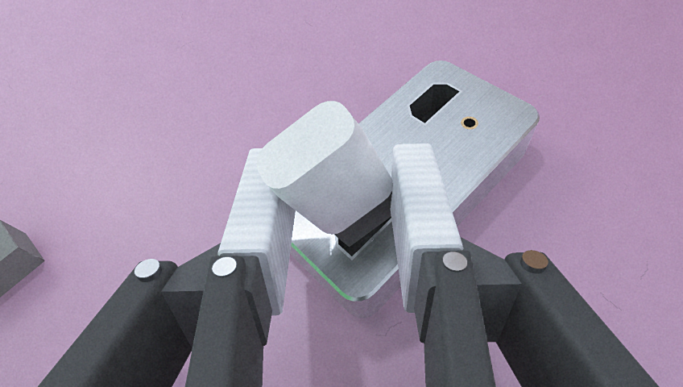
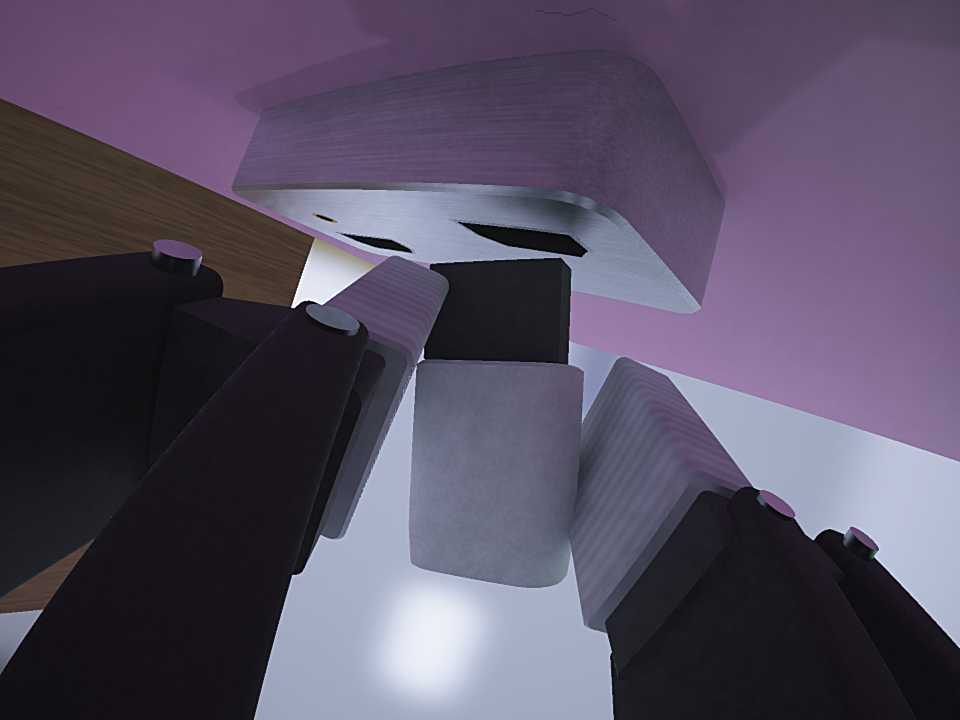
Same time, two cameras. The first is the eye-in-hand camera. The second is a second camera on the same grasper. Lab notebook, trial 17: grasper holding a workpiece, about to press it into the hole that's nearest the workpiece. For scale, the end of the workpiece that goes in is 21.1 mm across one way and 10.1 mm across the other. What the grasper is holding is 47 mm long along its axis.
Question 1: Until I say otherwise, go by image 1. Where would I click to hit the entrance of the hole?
(363, 224)
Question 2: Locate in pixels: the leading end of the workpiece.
(367, 216)
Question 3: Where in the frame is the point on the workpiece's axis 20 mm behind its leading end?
(346, 191)
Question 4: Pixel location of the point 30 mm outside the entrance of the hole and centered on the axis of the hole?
(354, 175)
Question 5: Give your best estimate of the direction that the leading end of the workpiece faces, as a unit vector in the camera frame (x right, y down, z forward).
[0.36, 0.40, 0.84]
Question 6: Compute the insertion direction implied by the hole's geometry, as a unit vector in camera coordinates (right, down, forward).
[0.13, 0.51, 0.85]
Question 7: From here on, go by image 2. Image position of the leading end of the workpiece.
(504, 267)
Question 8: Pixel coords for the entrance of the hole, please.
(526, 239)
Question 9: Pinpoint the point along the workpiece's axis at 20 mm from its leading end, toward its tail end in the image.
(497, 395)
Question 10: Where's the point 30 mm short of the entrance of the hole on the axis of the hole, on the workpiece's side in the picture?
(468, 420)
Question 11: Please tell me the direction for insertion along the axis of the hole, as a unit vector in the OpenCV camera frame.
[0.31, -0.95, 0.00]
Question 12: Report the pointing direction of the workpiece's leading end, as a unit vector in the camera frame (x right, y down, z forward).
[0.05, -1.00, 0.07]
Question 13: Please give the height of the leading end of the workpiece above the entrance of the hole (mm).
5
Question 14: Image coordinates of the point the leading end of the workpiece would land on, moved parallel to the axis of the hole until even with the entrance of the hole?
(514, 235)
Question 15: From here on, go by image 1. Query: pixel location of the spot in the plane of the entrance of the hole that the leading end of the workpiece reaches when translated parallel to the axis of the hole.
(369, 223)
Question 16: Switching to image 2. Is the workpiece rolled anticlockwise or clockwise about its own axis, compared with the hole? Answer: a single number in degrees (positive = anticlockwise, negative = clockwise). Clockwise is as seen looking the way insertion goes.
-15
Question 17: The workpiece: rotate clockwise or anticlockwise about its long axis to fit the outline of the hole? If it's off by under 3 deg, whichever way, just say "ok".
Anticlockwise
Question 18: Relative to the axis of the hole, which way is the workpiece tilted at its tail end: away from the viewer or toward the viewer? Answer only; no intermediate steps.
Toward
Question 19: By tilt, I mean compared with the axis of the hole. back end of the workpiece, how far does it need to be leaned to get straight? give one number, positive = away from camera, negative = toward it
+4°
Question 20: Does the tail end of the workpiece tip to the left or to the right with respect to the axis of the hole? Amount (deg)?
15 deg right
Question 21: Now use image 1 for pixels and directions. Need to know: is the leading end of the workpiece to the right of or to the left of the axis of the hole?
Right
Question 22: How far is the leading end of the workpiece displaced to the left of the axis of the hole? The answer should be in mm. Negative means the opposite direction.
-2
